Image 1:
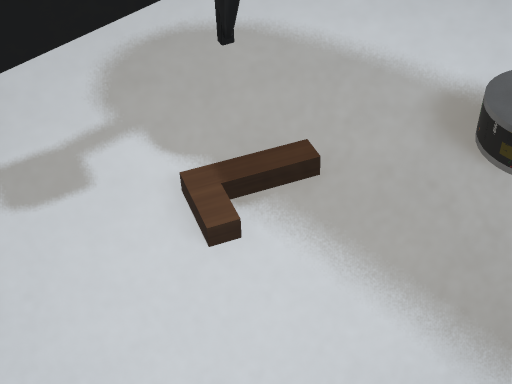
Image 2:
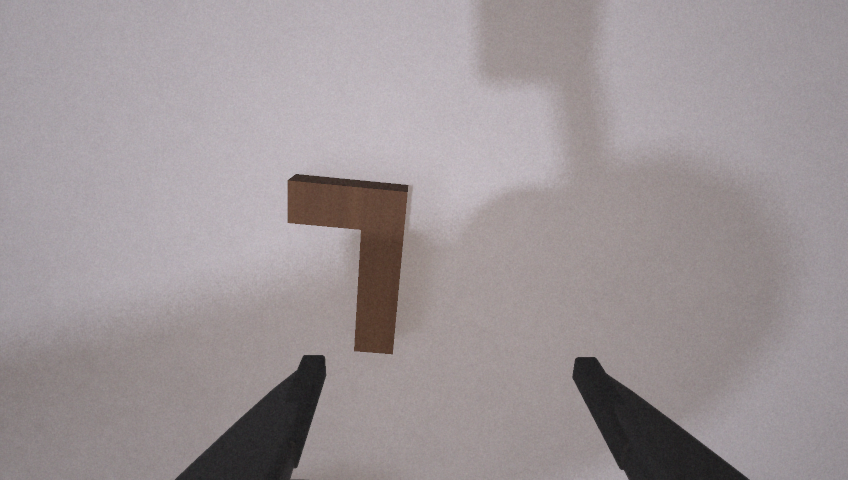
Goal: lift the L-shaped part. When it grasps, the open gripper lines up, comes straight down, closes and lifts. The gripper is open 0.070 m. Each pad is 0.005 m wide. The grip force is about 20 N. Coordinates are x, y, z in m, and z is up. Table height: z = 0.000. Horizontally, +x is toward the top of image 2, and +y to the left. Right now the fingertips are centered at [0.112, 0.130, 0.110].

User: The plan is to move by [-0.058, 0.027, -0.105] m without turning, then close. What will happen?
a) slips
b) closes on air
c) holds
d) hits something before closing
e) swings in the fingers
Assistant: c

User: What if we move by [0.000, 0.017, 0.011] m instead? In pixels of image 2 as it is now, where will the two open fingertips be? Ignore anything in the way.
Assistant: [251, 391] and [521, 392]

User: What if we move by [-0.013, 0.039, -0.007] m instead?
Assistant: [205, 386] and [434, 388]

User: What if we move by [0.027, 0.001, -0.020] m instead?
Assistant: [327, 249] and [557, 252]

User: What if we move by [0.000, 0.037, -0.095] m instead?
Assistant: [288, 247] and [433, 249]

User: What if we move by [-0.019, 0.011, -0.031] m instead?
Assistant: [317, 359] and [510, 360]

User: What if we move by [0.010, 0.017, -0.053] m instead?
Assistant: [307, 262] and [487, 264]

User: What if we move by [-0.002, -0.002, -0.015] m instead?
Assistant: [342, 342] and [563, 344]

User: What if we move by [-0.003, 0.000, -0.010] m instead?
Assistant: [333, 352] and [560, 354]
